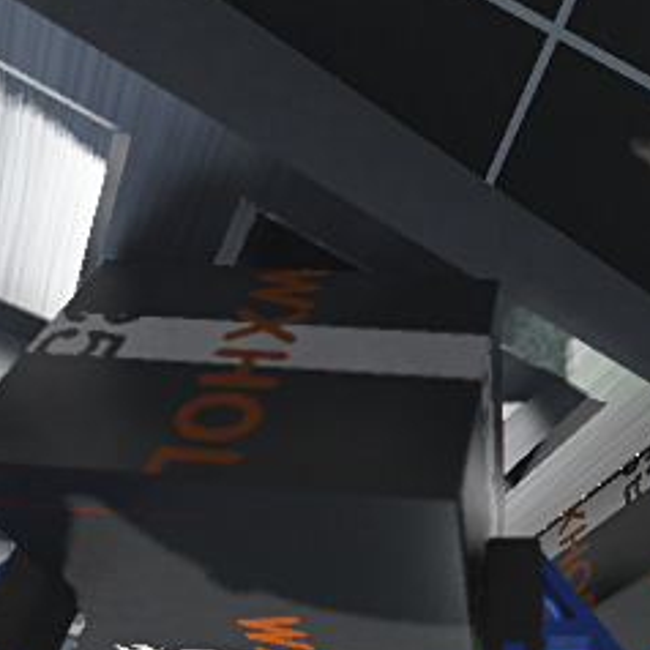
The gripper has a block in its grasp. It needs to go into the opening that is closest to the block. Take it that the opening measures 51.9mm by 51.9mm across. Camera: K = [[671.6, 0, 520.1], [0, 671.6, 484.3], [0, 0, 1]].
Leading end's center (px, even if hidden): x=341, y=412
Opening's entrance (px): x=359, y=433
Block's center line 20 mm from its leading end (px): x=302, y=519
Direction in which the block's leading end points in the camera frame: [0.08, -0.76, 0.64]
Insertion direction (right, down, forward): [-0.01, -0.77, 0.64]
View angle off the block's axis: 48 deg
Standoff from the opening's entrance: 2.6 mm
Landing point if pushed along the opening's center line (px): x=344, y=399
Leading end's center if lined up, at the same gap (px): x=357, y=445
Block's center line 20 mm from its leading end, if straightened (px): x=316, y=520

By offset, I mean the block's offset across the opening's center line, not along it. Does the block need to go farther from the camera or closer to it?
Farther from the camera, by 6.6 mm.

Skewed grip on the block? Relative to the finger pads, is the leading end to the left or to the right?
Right

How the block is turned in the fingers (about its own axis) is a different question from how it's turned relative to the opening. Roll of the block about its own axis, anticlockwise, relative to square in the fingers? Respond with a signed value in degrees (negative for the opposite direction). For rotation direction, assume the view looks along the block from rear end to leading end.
0

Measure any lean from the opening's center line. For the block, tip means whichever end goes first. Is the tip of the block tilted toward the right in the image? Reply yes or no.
yes

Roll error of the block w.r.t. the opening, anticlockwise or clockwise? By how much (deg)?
Anticlockwise, 36 deg

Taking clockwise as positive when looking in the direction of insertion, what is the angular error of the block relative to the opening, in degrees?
-36°
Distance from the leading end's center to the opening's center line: 7.4 mm
